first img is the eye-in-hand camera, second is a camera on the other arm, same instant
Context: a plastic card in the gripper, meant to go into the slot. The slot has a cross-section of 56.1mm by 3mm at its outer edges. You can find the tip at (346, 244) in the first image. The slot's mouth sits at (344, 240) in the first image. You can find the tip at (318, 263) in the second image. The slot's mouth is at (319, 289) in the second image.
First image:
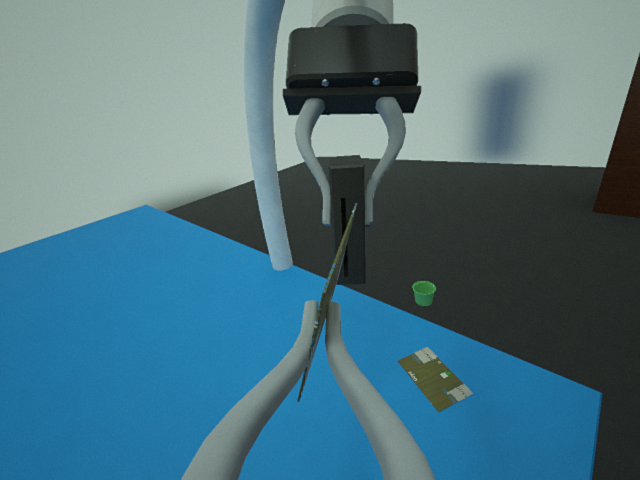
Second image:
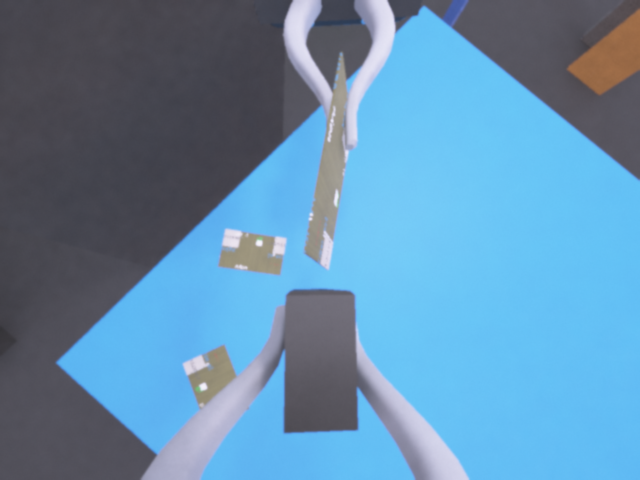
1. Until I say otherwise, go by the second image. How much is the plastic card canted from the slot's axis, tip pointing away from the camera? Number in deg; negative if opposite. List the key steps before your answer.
Tip at (318, 263)
50 mm back along its center line: (336, 161)
If it were straight, that would be at (317, 159)
The difference has a component of 1.1 px further from the camera
At about 0.89 px/mm, that's 1.1 / 0.89 = 1.2 mm
Its tail end leans asin(1.2 / 50) = 1° that way, so its tip points nearer to the camera
Answer: -1
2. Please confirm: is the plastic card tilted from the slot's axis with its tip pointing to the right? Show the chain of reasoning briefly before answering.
Tip at (318, 263)
50 mm back along its center line: (336, 161)
If it were straight, that would be at (317, 159)
The difference has a component of 18.2 px to the right
At about 2.08 px/mm, that's 18.2 / 2.08 = 8.8 mm
Its tail end leans asin(8.8 / 50) = 10° that way, so its tip points to the left
Answer: no
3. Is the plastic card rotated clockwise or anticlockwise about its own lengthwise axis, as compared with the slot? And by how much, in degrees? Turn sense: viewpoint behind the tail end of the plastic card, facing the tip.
15 degrees clockwise
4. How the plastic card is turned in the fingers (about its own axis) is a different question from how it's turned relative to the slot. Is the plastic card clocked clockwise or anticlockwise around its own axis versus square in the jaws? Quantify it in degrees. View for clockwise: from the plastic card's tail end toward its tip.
8 degrees clockwise
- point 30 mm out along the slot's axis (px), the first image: (346, 262)
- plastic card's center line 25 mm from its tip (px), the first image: (339, 265)
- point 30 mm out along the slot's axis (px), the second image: (318, 224)
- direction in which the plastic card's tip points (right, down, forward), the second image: [-0.17, 0.97, -0.18]
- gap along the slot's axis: 11.6 mm
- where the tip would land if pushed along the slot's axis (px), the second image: (318, 289)
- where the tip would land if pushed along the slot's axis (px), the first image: (345, 236)
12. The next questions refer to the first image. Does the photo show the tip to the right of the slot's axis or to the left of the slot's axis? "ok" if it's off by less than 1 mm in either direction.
ok
